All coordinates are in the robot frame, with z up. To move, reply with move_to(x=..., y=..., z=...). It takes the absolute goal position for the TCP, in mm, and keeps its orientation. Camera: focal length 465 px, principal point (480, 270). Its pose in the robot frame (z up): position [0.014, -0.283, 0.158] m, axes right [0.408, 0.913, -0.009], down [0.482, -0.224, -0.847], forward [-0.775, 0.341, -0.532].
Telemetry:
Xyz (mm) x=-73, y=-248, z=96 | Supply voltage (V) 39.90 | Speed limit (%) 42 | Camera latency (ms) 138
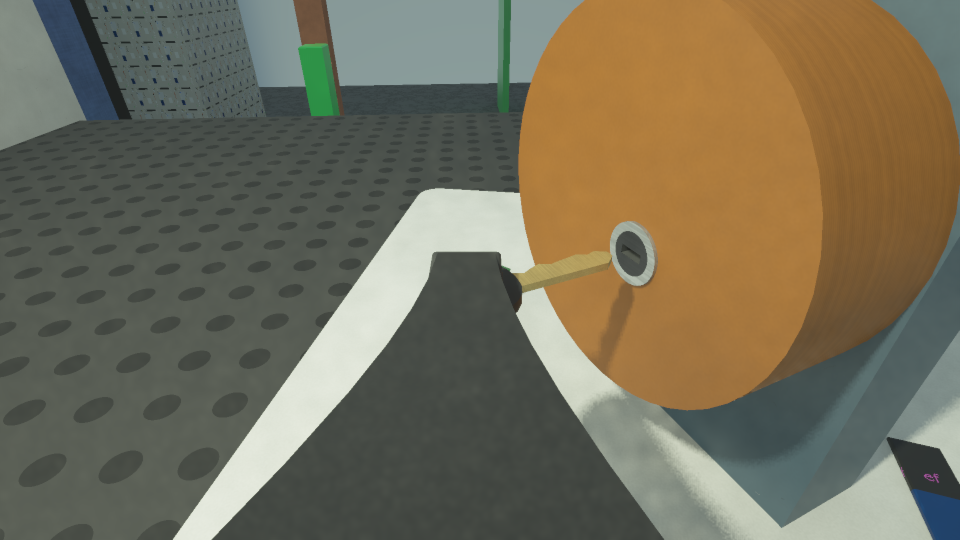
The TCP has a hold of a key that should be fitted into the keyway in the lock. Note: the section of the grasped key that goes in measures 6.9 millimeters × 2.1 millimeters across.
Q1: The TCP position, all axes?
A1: x=-73, y=-248, z=96
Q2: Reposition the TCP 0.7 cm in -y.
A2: move_to(x=-73, y=-255, z=96)
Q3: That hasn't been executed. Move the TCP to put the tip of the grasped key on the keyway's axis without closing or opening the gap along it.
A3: move_to(x=-76, y=-248, z=93)
